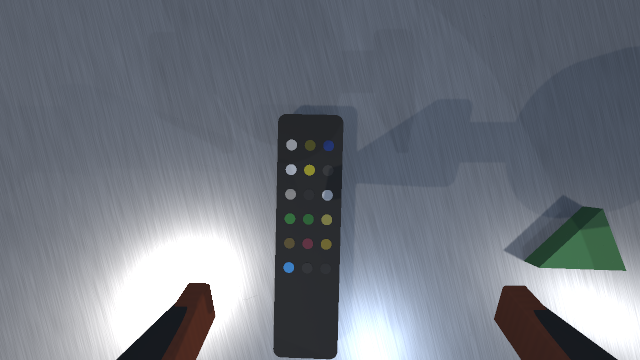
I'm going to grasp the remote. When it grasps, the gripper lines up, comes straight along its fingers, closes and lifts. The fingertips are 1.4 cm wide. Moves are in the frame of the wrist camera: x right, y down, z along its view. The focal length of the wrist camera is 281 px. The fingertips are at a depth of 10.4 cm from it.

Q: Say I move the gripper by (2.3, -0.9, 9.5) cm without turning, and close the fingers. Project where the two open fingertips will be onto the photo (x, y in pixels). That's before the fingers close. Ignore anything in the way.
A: (295, 231) and (444, 231)

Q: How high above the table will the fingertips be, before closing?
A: 0.0 cm

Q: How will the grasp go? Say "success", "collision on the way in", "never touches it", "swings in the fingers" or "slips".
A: collision on the way in

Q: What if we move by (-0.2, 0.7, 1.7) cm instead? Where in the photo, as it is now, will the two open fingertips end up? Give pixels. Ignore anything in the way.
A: (223, 298) and (467, 300)

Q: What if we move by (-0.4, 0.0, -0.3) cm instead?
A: (200, 303) and (492, 306)
